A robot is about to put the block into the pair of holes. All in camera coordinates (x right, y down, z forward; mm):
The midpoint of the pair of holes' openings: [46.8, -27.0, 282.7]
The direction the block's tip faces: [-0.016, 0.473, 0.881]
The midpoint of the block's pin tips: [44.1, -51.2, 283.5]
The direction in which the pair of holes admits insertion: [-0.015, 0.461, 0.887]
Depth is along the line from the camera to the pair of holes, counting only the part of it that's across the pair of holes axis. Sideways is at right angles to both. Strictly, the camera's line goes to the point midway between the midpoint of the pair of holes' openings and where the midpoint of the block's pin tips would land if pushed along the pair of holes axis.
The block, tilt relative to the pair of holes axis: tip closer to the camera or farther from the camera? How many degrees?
Closer, 1 degree
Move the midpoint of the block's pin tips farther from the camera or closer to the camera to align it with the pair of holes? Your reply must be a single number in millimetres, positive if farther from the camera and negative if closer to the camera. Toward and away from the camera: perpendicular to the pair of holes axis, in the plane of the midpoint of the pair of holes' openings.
-20
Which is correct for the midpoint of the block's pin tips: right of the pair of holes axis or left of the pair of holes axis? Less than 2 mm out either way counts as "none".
Left
